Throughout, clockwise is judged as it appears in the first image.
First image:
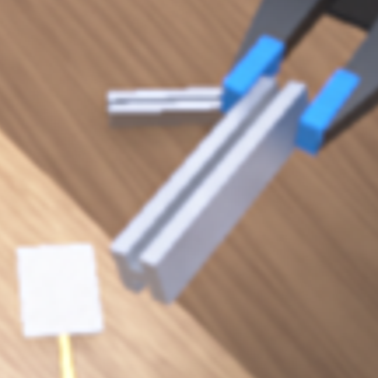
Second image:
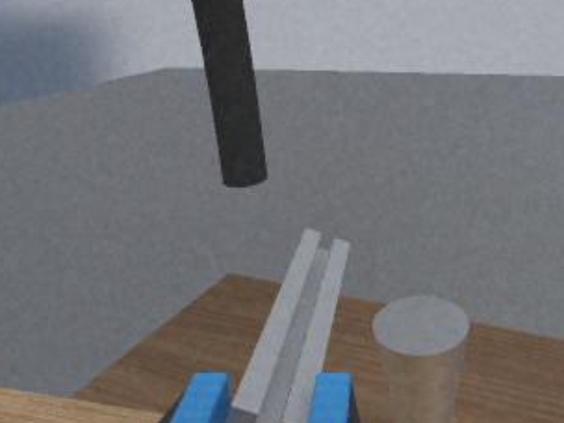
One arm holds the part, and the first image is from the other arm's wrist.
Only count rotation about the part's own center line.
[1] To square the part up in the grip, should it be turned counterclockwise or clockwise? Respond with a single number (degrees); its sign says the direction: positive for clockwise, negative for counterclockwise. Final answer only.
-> 20
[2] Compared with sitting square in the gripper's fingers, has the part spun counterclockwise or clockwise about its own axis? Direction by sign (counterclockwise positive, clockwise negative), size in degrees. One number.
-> 20
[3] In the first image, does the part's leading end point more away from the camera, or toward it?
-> toward
